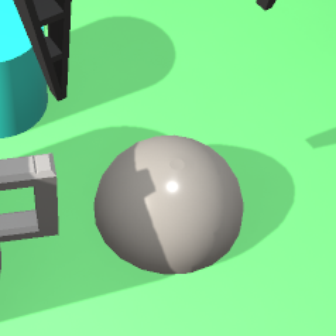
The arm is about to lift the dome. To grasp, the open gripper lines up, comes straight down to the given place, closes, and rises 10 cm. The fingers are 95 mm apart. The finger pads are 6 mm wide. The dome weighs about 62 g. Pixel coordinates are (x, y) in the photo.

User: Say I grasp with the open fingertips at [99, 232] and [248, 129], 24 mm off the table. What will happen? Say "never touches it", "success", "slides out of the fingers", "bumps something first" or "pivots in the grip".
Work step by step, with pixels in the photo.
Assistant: Way in: clear.
The fingers overlap it by 13 mm from their tips.
They meet a corner or a slope.
That's too steep for friction to hold.
Answer: slides out of the fingers
